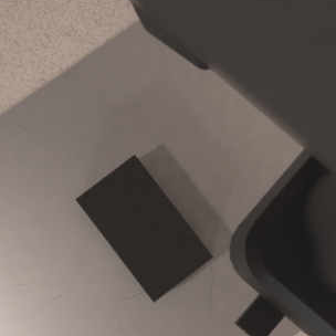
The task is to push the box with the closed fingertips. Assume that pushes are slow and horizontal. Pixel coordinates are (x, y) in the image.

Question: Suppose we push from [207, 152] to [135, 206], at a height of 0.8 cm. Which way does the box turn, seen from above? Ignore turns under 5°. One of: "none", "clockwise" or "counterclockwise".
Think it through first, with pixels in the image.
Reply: In the image, it goes mostly left.
The center of mass is at [144, 229].
The push's line passes above the center of mass.
Pushing left, above the center of mass, turns it counterclockwise.
Answer: counterclockwise
